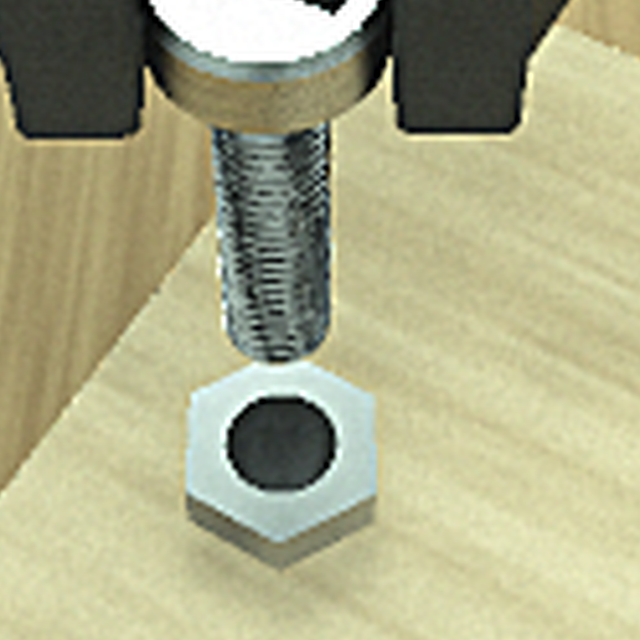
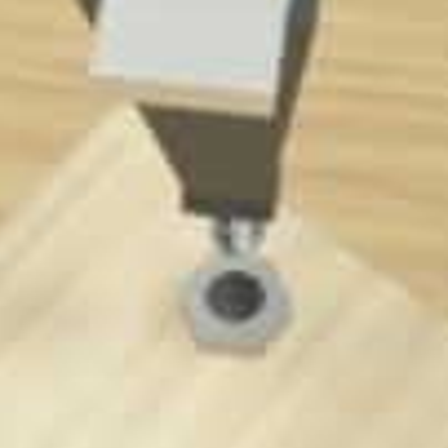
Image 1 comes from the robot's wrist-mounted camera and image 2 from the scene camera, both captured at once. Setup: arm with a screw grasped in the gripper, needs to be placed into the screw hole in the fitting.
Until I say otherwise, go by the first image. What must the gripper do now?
It's lined up and straight, so guide it straight in.
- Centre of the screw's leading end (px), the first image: (277, 322)
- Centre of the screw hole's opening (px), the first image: (281, 442)
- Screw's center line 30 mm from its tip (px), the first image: (268, 62)
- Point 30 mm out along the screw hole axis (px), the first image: (273, 232)
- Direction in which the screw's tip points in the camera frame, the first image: [0.01, 0.63, 0.78]
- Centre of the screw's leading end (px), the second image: (236, 236)
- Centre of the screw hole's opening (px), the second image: (235, 296)
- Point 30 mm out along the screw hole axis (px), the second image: (233, 193)
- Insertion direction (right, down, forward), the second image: [-0.12, 0.52, 0.85]
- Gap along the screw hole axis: 17.9 mm
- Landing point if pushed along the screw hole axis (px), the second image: (237, 297)
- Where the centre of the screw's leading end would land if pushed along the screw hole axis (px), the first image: (281, 439)

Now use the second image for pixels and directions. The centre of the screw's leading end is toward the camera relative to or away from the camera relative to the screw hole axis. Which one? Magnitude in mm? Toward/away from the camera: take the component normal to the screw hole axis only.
Toward, 0.1 mm
